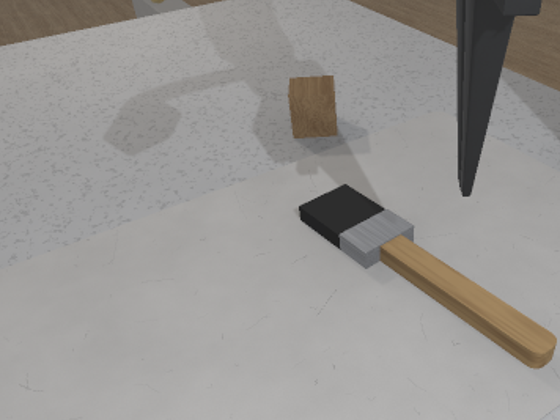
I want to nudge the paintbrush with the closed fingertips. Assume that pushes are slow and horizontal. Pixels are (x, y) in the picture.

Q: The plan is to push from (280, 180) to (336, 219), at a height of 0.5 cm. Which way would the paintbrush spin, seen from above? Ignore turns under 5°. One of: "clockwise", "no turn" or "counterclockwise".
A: no turn
